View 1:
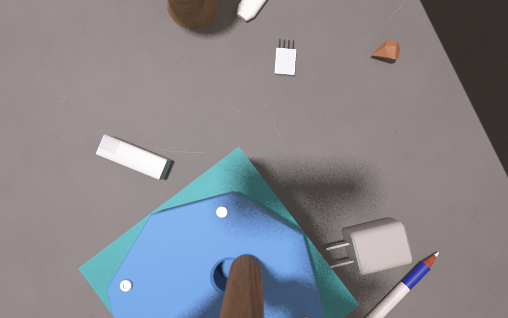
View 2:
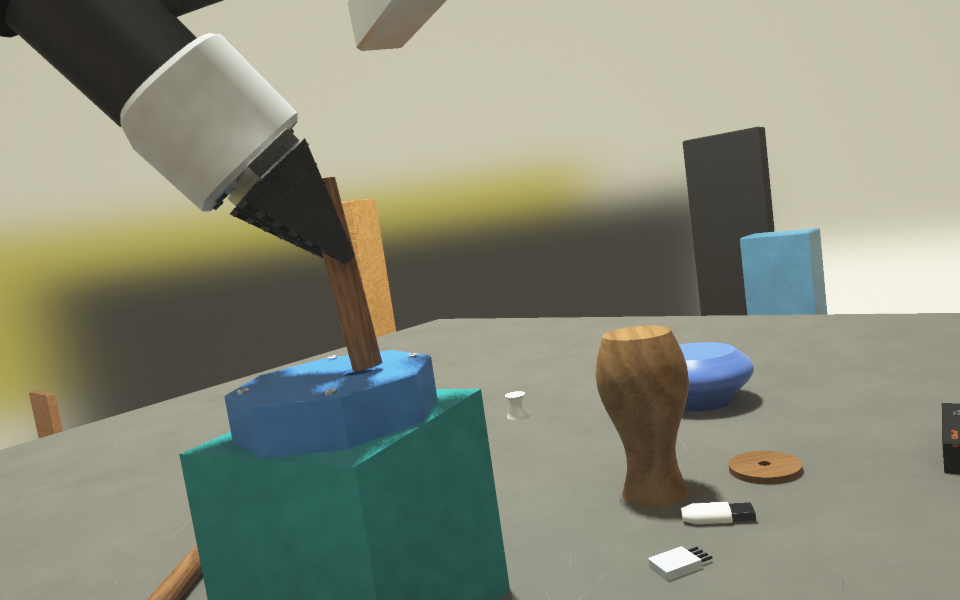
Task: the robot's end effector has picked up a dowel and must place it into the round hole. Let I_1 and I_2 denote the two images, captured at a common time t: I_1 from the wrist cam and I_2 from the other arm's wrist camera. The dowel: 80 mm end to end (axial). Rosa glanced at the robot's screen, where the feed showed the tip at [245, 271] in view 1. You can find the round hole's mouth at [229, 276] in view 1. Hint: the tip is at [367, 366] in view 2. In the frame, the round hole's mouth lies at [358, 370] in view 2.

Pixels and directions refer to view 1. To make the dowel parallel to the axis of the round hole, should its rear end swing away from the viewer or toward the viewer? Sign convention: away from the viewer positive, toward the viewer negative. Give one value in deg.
-5
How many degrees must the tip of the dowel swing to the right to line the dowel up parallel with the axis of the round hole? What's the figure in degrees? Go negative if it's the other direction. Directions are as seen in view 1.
-2
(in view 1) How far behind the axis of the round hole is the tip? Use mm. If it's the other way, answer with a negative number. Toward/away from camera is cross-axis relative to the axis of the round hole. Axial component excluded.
-3.2
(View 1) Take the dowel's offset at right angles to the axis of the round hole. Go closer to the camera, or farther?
Farther.
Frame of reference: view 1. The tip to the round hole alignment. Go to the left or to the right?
left
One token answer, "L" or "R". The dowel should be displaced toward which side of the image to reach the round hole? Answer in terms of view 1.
L
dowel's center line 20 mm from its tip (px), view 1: [244, 292]
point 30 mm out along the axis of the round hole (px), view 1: [225, 305]
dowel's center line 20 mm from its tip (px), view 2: [355, 321]
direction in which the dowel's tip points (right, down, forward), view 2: [0.23, 0.97, 0.10]
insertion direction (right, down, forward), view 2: [0.14, 0.98, 0.10]
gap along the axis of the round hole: 2.4 mm
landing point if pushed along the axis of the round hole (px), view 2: [368, 371]
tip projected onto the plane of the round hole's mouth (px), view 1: [245, 269]
